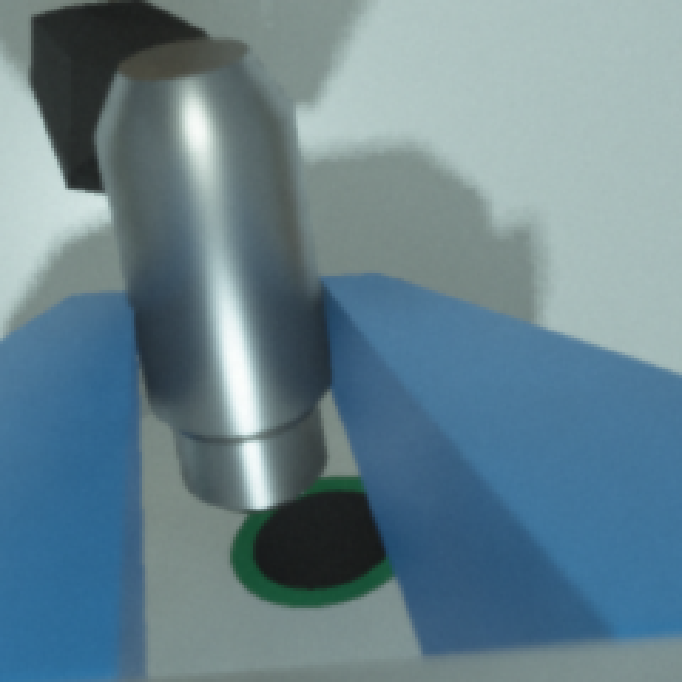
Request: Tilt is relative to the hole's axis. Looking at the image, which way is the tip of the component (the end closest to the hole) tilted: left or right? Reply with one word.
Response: left

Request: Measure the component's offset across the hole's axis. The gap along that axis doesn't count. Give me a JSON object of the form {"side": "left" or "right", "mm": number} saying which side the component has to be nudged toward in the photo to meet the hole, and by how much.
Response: {"side": "right", "mm": 6.0}

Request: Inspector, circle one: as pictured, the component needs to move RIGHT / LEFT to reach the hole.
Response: Right

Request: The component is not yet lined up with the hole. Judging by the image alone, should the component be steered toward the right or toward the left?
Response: Toward the right
